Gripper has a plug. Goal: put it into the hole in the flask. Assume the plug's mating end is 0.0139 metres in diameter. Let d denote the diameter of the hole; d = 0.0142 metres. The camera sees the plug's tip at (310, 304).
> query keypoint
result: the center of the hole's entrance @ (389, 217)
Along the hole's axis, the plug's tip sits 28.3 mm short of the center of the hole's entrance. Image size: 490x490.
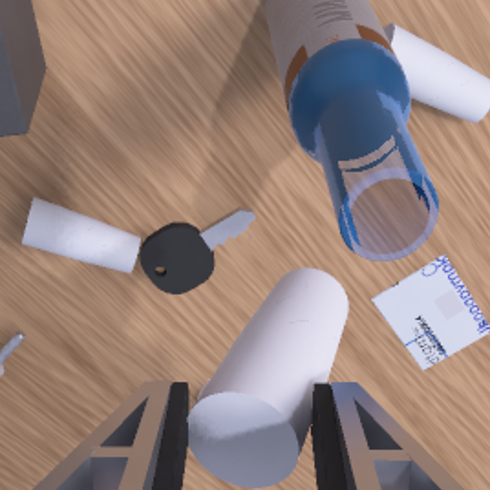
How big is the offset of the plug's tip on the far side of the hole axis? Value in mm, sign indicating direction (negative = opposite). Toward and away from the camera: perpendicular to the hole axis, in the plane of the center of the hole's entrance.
-6.2

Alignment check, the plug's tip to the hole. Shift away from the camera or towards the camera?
Away

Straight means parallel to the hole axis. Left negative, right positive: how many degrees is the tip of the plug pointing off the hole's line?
18°

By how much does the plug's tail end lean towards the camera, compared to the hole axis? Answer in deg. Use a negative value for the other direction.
9

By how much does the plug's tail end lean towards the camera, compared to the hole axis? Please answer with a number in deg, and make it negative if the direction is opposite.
9
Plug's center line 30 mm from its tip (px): (253, 418)
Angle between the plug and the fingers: 19°
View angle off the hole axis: 29°
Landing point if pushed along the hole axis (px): (292, 216)
